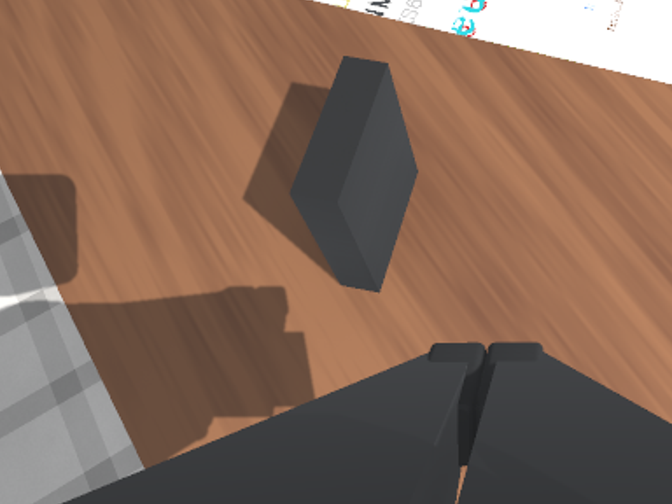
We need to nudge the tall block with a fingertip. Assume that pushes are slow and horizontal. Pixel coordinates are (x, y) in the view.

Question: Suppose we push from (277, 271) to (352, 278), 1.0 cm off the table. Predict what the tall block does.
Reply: It slides, and turns counterclockwise by about 25° (seen from above).

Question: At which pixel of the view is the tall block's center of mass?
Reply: (362, 181)
